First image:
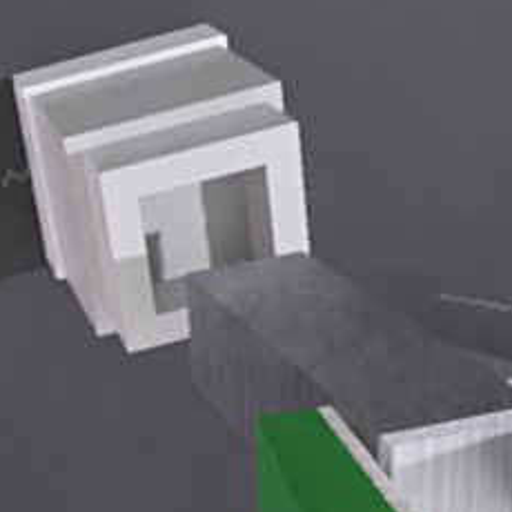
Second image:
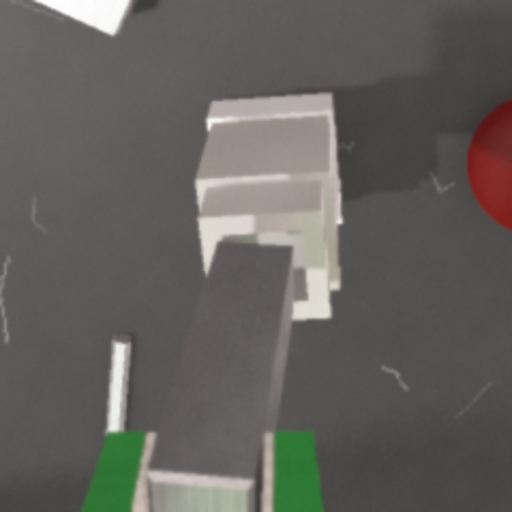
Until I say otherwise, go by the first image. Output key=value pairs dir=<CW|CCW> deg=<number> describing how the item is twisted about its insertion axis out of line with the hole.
dir=CW deg=5
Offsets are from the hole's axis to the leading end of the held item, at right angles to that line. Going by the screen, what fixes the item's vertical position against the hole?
Bring it higher
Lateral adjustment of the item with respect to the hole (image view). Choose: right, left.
Left
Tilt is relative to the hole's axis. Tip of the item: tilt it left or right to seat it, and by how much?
Right by 4°
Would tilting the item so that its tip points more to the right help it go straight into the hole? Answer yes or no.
yes
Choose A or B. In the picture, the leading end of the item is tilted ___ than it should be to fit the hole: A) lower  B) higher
A
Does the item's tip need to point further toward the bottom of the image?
No
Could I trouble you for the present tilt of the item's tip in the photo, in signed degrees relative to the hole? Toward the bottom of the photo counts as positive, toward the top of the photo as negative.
+3°
